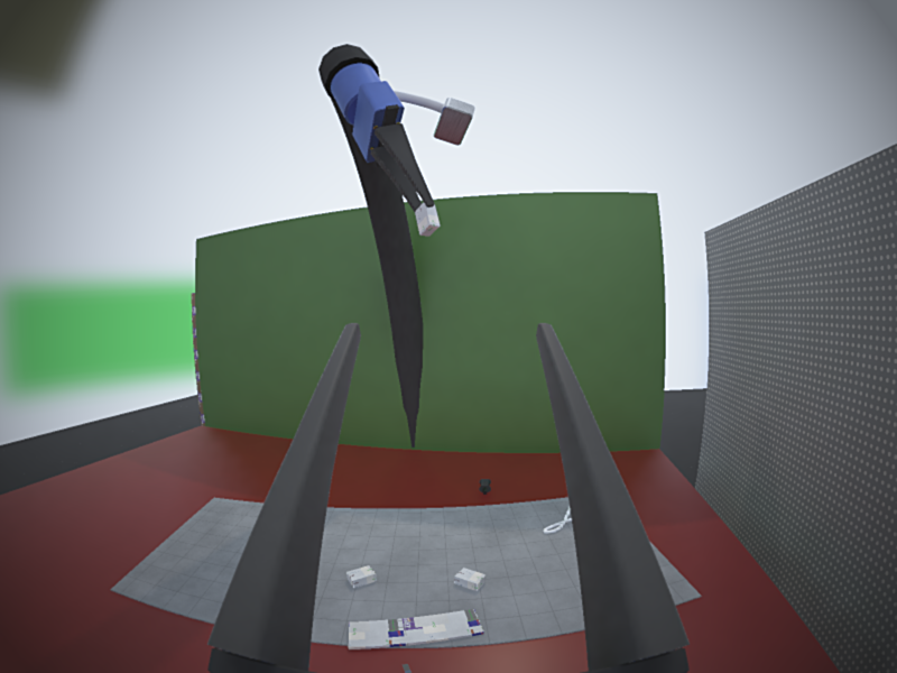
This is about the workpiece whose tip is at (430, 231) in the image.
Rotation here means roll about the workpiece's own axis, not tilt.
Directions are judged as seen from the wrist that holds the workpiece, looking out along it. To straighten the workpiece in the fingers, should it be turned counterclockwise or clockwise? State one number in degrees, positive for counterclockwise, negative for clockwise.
-18

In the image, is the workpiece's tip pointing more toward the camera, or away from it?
Toward
